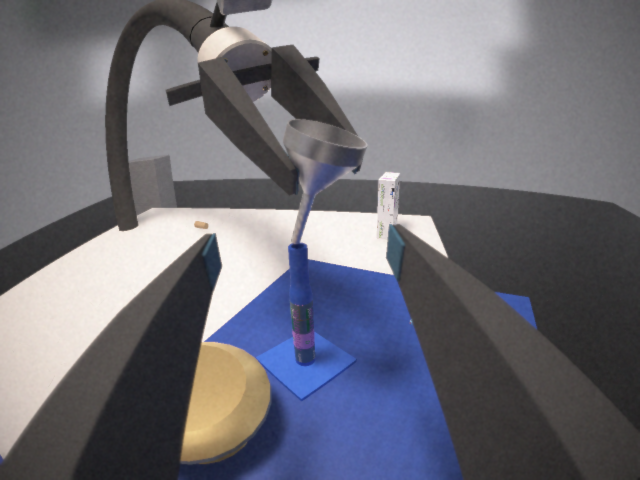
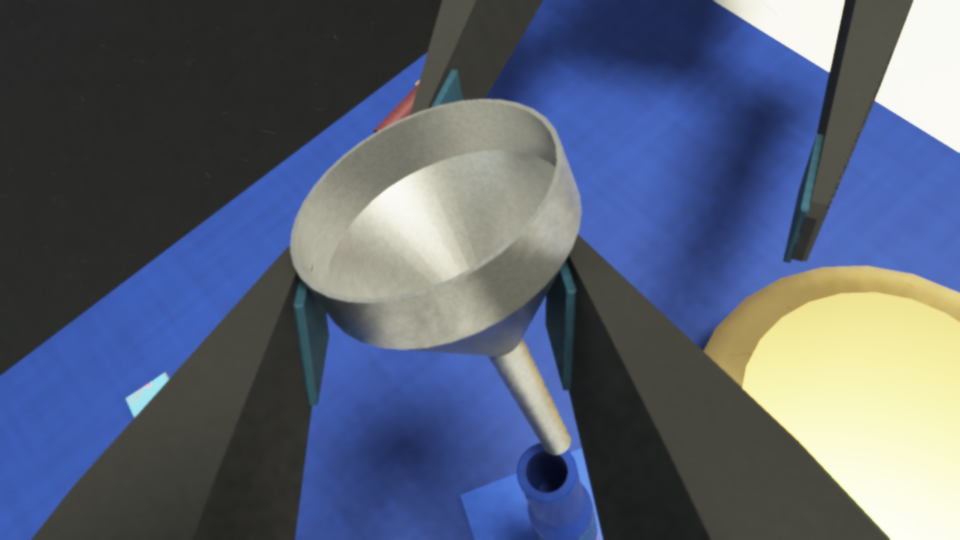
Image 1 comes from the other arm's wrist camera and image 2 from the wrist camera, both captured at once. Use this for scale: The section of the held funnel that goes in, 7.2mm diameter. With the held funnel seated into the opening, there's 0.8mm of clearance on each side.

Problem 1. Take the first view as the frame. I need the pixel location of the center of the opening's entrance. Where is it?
(297,245)
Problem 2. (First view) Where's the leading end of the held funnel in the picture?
(295,241)
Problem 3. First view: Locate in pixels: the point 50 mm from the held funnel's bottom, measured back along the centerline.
(317,166)
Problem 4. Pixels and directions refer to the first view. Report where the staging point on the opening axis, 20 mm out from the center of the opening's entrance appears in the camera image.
(295,215)
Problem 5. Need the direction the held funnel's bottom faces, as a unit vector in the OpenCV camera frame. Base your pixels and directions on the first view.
[-0.27, 0.80, 0.53]
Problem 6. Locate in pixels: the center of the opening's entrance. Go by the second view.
(546,471)
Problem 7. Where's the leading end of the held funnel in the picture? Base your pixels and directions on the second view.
(557,442)
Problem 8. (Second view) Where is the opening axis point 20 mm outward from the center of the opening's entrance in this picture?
(537,444)
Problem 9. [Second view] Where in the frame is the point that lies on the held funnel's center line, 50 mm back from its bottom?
(468,278)
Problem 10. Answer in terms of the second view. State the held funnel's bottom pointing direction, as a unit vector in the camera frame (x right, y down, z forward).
[0.35, 0.67, 0.66]
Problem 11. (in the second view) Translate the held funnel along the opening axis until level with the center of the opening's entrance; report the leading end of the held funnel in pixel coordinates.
(559,449)
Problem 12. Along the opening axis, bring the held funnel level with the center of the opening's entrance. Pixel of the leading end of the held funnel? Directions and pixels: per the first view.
(296,249)
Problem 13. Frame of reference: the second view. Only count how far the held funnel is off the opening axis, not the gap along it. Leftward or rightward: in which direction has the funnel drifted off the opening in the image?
Rightward
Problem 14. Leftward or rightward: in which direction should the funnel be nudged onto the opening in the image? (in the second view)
Leftward
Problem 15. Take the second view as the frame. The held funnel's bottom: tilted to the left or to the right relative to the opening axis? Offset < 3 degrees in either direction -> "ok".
Right
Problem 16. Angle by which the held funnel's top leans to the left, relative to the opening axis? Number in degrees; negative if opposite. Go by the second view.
+7
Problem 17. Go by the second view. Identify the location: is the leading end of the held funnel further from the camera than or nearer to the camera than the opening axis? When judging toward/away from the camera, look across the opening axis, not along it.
Further
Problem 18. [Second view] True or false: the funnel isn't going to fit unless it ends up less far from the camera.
True
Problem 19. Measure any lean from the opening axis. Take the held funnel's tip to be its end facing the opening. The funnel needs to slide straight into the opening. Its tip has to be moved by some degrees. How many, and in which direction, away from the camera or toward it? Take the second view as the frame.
19 degrees, away from the camera.
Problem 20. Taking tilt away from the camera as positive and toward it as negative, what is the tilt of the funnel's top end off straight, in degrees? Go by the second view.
+19°
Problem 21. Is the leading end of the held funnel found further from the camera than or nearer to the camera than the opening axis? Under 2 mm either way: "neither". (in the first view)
Nearer
